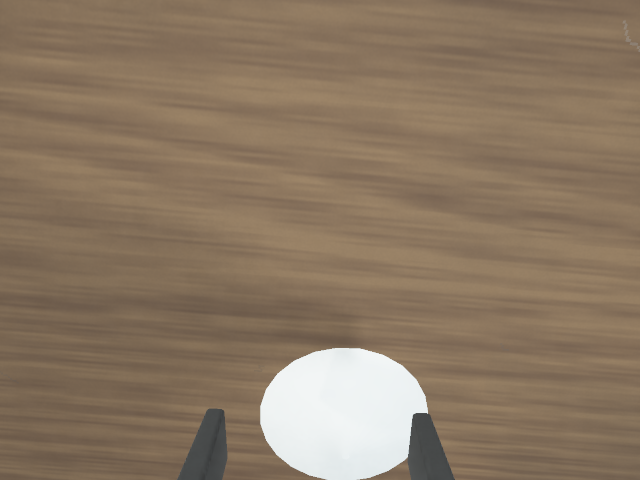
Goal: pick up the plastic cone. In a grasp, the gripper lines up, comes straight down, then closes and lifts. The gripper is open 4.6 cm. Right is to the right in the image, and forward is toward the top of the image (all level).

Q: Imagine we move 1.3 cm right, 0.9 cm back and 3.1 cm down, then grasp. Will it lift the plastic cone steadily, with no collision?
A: No

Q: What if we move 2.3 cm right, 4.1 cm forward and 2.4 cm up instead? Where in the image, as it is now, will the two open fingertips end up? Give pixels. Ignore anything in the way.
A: (317, 355) and (588, 361)

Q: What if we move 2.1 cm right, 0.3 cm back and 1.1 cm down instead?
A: (311, 413) and (479, 417)

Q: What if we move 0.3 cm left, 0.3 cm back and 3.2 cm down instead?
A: (236, 366) and (381, 369)

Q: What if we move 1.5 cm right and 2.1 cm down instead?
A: (290, 381) and (448, 384)

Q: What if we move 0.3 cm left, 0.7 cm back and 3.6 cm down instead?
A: (239, 370) and (380, 373)
